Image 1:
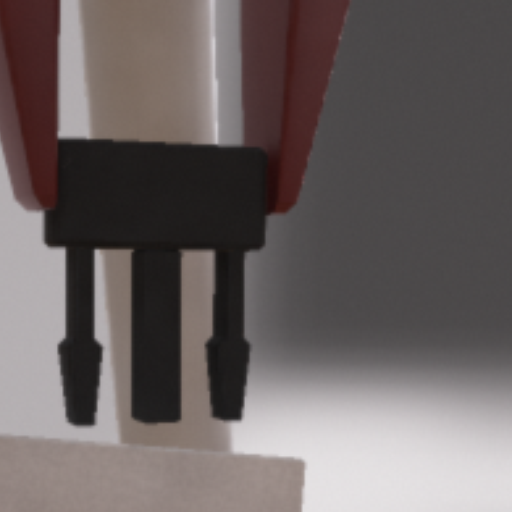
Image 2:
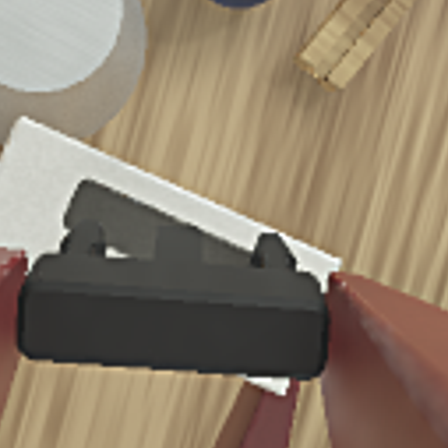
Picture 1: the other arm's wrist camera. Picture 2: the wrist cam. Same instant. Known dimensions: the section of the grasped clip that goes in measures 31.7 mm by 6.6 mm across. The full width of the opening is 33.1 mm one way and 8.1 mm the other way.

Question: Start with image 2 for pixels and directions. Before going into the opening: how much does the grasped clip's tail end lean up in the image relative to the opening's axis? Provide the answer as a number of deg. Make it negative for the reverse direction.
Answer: -9
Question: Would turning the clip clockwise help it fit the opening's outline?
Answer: Yes.
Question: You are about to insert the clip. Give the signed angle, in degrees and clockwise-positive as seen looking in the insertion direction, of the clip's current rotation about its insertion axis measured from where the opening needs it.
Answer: -21°
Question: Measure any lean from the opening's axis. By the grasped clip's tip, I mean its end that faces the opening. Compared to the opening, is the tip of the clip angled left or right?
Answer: Right.
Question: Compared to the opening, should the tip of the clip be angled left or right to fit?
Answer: Left.
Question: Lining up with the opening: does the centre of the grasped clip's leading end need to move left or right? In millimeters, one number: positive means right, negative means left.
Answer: 0.2
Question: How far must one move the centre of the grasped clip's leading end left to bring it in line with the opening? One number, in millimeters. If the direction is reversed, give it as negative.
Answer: -0.2
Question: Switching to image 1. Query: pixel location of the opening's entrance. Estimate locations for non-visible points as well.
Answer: (154, 451)
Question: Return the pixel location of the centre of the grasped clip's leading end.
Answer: (155, 421)
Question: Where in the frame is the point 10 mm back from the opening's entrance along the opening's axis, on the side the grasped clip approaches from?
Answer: (158, 391)
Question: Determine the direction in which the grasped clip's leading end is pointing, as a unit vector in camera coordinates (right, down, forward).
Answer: [-0.01, 0.98, 0.18]
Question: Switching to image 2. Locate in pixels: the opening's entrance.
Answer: (175, 247)
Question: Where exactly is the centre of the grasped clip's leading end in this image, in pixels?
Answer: (178, 249)
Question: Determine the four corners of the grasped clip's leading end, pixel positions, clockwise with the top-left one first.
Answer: (79, 218), (281, 233), (277, 279), (76, 264)
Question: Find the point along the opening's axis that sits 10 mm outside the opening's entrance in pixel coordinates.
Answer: (184, 251)
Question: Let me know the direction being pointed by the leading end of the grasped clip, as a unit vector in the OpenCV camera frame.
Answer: [0.01, -0.18, 0.98]
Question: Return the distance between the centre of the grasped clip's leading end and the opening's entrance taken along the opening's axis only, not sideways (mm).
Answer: 5.0 mm
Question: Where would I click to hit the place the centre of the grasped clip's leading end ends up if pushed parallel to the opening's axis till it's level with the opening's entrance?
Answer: (174, 247)
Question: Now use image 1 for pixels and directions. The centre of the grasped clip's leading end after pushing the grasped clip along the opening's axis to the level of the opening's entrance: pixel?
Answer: (152, 451)
